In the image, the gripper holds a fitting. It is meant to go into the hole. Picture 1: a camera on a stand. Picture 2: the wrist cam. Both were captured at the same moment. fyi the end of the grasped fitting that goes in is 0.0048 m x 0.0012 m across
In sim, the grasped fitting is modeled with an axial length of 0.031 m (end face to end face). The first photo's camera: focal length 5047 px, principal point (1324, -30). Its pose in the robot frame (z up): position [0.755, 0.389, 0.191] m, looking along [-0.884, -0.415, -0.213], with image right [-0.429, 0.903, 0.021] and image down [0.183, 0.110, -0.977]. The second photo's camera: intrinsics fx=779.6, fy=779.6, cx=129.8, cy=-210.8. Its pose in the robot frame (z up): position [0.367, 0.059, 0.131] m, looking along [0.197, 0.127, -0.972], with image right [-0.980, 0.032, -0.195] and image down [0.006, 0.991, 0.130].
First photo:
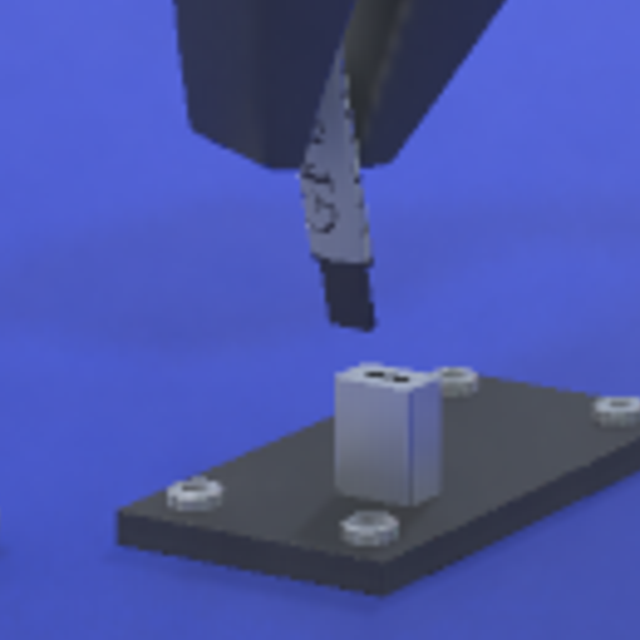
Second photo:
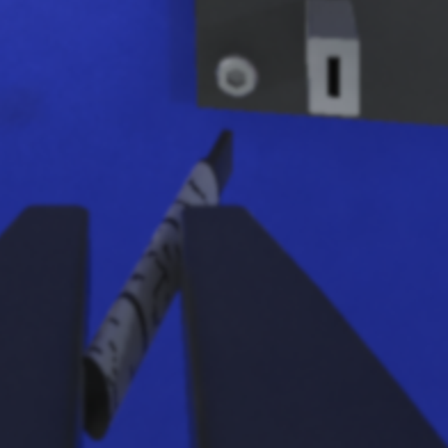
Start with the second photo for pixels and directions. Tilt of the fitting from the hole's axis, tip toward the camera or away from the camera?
Toward

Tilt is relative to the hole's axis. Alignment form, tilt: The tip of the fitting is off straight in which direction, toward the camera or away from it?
The tip is off straight by 2.2° toward the camera.

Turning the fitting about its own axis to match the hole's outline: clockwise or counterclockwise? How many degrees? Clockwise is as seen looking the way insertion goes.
1.7° counterclockwise

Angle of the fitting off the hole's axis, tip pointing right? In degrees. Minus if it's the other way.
13.9

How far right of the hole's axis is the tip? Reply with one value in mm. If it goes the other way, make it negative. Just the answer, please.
-11

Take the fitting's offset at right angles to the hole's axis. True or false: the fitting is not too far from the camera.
False

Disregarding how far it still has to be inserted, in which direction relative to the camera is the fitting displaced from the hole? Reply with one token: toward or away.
away
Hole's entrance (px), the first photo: (386, 376)
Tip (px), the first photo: (352, 325)
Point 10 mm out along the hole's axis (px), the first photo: (385, 277)
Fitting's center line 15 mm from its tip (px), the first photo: (331, 185)
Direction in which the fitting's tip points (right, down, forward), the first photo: [0.05, 0.90, 0.43]
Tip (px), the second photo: (228, 149)
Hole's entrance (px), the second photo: (333, 76)
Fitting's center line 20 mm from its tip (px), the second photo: (154, 285)
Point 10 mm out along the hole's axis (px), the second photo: (339, 124)
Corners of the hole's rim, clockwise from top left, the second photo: (327, 55), (340, 56), (340, 98), (327, 97)
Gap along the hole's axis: 9 mm
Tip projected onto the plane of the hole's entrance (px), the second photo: (233, 106)
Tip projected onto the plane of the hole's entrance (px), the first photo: (354, 413)

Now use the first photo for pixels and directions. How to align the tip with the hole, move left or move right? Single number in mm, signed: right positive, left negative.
3

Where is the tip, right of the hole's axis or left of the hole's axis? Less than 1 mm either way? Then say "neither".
Left

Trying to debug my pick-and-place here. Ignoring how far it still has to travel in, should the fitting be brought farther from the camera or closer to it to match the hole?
Farther

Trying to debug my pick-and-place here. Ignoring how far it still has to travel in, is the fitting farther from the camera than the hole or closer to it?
Closer
